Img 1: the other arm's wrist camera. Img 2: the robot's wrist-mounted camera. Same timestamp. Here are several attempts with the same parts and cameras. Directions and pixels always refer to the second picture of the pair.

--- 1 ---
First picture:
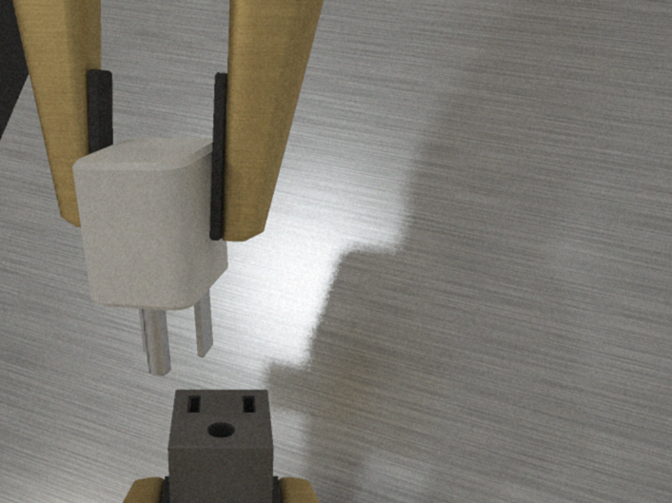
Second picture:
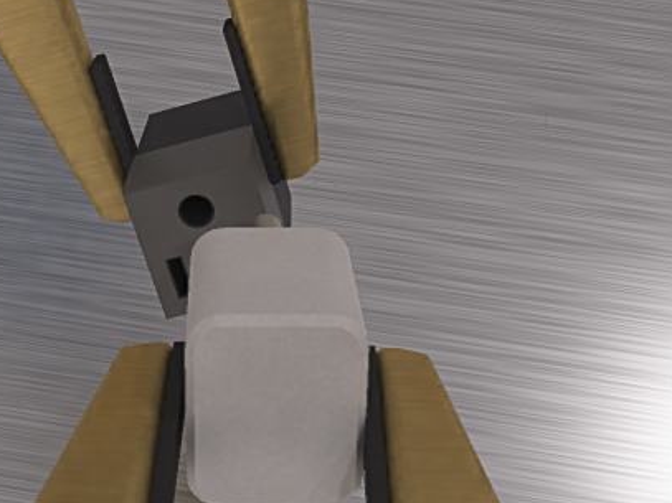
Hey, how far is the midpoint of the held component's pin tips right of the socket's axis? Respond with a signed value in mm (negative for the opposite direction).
+10
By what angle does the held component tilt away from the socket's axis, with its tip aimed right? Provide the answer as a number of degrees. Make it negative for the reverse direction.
-3
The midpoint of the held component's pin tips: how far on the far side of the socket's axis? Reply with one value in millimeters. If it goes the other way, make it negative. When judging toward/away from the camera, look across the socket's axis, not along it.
-5
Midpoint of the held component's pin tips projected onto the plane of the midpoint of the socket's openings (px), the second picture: [267, 223]
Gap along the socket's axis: 14 mm

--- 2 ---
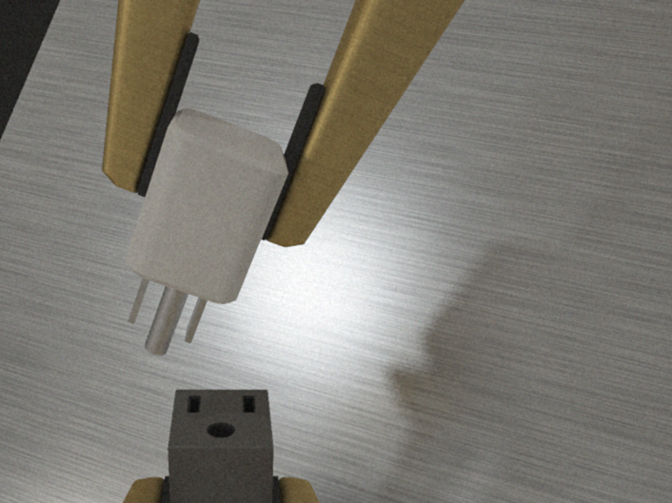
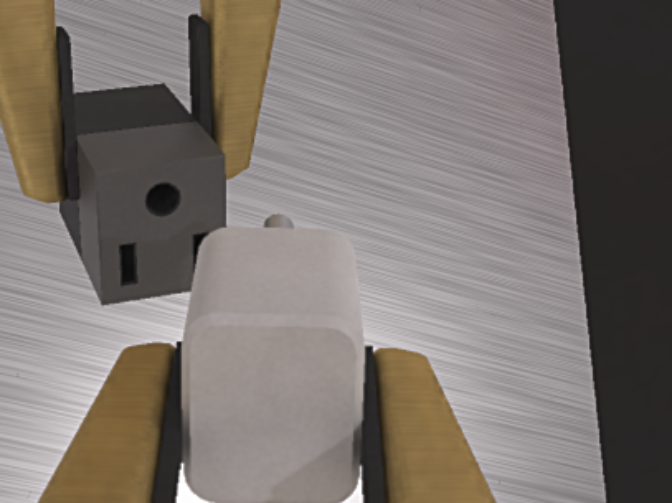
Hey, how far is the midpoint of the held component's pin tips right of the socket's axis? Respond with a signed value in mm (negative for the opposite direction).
+13
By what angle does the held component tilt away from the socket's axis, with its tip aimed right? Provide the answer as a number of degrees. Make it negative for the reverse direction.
+20
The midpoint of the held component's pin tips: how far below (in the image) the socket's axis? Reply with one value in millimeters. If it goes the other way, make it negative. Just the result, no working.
-2
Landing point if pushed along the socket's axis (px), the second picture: [238, 211]
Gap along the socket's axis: 20 mm
